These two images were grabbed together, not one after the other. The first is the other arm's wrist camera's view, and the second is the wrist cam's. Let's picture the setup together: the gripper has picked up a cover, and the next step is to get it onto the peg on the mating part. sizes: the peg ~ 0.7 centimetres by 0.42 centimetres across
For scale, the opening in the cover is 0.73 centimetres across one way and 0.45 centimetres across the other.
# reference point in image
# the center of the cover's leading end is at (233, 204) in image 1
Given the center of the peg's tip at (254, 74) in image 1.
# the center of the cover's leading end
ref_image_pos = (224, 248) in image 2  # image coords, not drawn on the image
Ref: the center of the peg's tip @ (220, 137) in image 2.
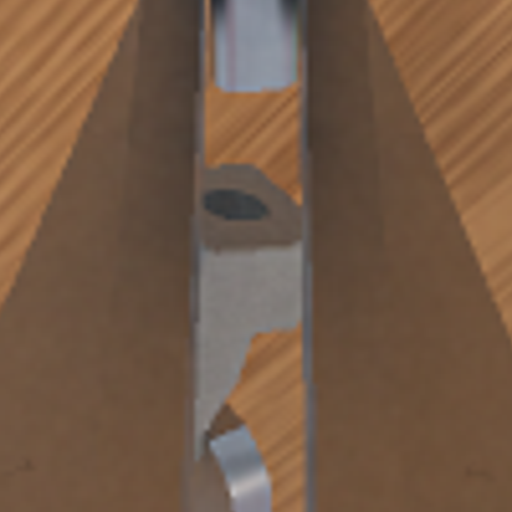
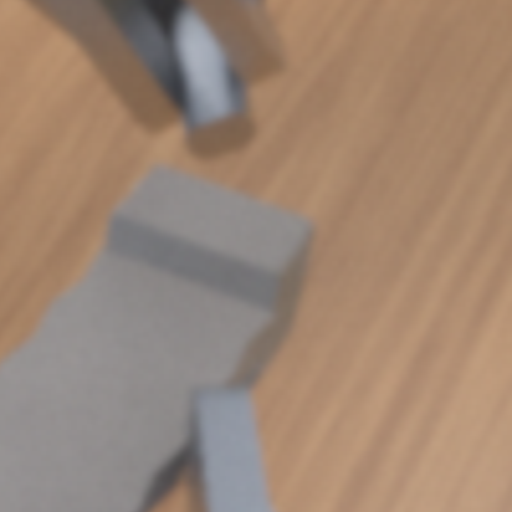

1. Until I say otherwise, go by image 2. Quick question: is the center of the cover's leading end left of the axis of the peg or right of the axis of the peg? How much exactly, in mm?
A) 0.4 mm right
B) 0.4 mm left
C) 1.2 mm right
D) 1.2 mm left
D

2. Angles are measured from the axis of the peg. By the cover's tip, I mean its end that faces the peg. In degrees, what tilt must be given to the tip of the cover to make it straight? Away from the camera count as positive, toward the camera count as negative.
-6°

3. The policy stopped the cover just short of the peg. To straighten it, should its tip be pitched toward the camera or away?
Its tip should be pitched toward the camera.

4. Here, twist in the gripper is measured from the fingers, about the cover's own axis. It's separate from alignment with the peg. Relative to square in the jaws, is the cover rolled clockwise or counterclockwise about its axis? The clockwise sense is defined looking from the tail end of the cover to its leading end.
clockwise

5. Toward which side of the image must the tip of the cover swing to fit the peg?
Left

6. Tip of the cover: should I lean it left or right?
Left.

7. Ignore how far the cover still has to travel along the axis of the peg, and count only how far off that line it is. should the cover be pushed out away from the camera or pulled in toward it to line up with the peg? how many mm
pulled in toward the camera, 1.9 mm

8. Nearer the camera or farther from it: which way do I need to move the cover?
Nearer the camera.

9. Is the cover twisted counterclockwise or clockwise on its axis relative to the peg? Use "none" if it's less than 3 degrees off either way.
clockwise

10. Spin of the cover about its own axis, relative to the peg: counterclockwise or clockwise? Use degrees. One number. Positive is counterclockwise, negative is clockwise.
-32

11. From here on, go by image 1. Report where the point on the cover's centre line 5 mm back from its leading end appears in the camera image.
(212, 252)

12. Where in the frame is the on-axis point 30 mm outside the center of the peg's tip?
(254, 332)

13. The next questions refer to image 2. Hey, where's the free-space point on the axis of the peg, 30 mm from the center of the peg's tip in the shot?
(249, 329)

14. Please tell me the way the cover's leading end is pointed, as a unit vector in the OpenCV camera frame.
[0.47, -0.45, 0.76]

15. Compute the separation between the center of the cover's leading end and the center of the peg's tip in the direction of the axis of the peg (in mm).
15.5

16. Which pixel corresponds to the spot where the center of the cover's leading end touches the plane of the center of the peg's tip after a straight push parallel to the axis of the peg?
(211, 155)

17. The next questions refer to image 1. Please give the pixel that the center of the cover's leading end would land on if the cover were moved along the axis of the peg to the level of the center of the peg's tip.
(232, 64)
